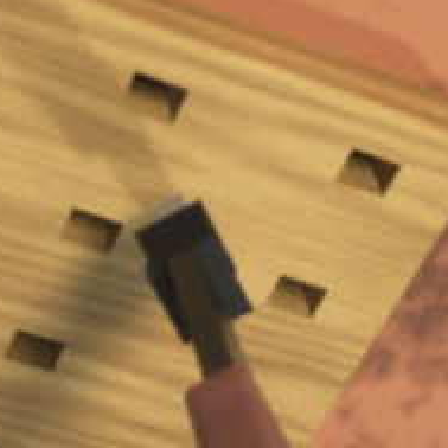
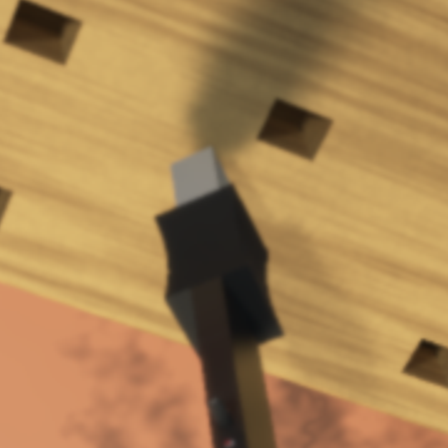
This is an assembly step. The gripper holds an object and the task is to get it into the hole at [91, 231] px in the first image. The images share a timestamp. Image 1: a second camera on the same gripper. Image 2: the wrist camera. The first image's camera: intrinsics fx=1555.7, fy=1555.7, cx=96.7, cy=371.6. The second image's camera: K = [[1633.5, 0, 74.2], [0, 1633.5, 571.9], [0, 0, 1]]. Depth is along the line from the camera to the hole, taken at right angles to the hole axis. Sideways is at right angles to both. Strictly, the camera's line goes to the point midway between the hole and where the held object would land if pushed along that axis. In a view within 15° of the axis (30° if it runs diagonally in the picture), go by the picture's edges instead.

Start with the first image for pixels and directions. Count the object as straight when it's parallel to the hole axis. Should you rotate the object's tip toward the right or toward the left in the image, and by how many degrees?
Toward the right, 2°
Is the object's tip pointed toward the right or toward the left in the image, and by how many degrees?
Toward the left, 2°
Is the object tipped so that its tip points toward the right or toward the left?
Its tip points toward the left.
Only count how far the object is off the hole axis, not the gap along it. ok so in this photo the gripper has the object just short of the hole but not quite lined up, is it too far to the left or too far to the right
too far to the right
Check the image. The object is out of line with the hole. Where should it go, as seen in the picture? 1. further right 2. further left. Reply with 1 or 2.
2
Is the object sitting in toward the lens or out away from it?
in
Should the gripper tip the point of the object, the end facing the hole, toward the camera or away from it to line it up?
Toward the camera
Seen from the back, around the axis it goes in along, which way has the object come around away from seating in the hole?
Clockwise
